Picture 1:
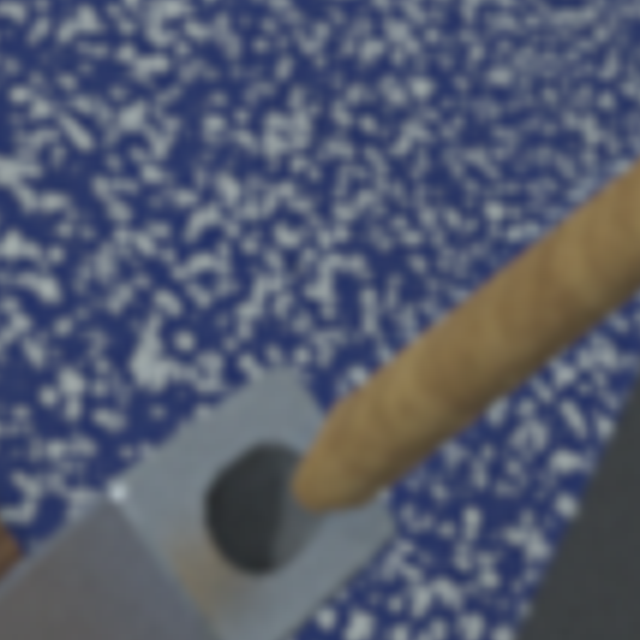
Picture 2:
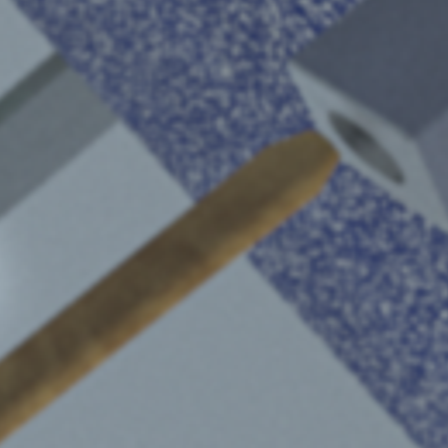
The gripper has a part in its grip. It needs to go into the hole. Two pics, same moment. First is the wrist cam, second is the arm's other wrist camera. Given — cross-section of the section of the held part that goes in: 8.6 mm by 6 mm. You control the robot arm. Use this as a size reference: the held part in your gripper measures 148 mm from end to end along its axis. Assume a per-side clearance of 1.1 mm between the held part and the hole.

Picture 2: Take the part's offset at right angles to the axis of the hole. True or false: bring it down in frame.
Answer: True

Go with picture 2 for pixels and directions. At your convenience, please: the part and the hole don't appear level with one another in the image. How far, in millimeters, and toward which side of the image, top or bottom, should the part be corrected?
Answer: Toward the bottom, 2.7 mm

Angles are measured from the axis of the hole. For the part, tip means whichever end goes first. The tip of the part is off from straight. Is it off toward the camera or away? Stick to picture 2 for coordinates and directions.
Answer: away

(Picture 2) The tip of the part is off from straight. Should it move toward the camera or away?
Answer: toward

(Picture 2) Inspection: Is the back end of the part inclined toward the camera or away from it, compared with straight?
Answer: The back end is inclined 2° toward the camera.

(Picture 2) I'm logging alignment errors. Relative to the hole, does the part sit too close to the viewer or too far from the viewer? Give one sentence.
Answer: It sits too far from the viewer.

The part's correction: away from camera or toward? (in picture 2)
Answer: Toward the camera.
